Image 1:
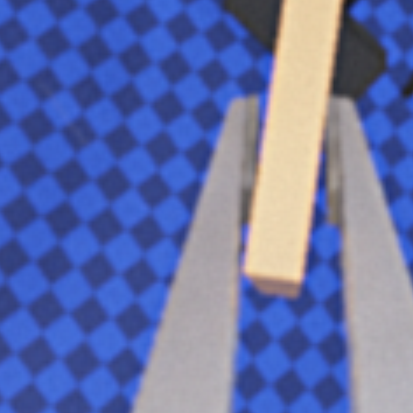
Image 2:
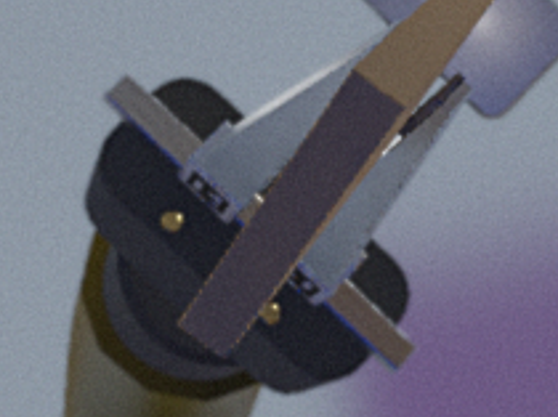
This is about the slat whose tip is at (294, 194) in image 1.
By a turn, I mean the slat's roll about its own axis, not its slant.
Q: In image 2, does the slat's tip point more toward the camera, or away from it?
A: toward
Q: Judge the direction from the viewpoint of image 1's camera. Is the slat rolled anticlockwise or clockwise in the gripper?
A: clockwise
